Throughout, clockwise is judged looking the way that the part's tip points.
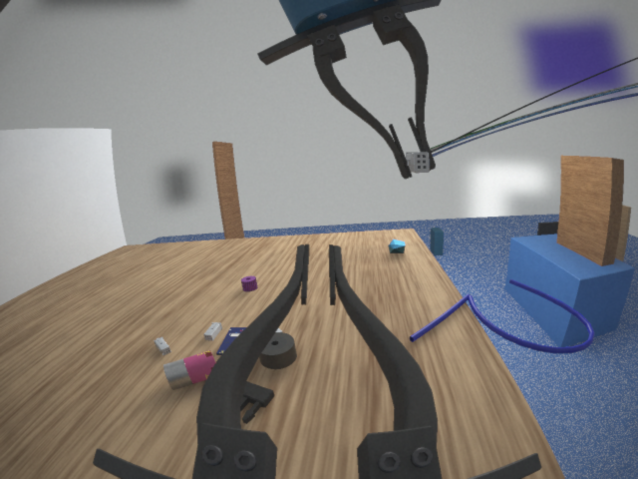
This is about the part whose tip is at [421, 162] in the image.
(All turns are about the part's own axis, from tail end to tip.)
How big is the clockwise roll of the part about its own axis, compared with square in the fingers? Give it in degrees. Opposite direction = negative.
-17
